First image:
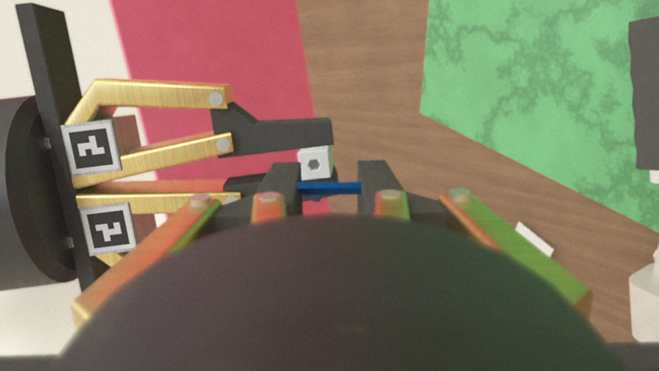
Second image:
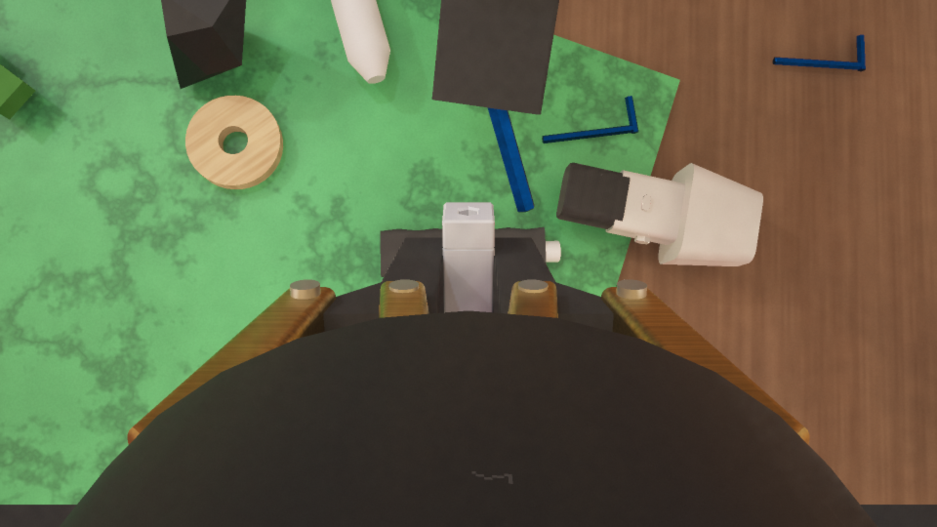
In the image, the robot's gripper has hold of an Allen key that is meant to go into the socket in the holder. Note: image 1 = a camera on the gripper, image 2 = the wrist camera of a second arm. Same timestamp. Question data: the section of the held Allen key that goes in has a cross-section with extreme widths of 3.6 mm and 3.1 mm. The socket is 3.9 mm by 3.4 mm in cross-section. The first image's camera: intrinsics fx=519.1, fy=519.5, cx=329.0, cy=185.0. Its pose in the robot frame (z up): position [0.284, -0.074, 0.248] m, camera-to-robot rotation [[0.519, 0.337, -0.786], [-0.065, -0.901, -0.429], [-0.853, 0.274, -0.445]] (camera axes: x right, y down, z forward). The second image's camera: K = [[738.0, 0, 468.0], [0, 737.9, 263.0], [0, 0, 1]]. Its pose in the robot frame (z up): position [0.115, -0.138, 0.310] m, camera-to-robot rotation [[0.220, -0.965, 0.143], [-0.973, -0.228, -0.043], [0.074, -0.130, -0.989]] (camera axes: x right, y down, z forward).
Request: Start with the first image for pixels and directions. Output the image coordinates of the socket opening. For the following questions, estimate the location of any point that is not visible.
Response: (314, 165)

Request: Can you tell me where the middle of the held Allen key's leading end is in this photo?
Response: (316, 197)

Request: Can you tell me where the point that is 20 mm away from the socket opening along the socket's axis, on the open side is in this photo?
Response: (309, 177)

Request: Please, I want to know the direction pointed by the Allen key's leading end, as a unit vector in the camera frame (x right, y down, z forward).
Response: [0.05, 0.07, 1.00]

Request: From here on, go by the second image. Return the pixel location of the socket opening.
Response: (468, 211)

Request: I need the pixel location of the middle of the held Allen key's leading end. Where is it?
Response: (526, 209)

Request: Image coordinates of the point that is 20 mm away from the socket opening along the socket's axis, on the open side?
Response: (468, 104)

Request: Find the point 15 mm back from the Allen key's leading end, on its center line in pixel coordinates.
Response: (504, 132)

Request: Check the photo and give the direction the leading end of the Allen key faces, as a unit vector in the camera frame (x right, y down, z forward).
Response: [0.29, 0.88, 0.38]

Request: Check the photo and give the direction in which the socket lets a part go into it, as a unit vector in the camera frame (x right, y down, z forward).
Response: [0.00, 0.91, 0.42]

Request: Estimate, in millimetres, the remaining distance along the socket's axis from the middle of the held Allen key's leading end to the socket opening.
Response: 1 mm

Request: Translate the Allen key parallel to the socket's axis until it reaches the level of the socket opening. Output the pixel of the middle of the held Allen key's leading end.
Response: (526, 211)

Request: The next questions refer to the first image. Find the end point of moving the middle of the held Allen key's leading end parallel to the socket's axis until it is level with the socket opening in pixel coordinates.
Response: (317, 196)

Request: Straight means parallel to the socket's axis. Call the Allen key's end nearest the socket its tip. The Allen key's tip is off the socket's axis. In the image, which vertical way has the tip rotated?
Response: Down

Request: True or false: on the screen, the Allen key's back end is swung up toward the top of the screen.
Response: True

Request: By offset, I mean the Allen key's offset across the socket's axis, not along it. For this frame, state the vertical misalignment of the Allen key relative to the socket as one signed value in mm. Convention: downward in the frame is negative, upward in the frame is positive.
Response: -11 mm
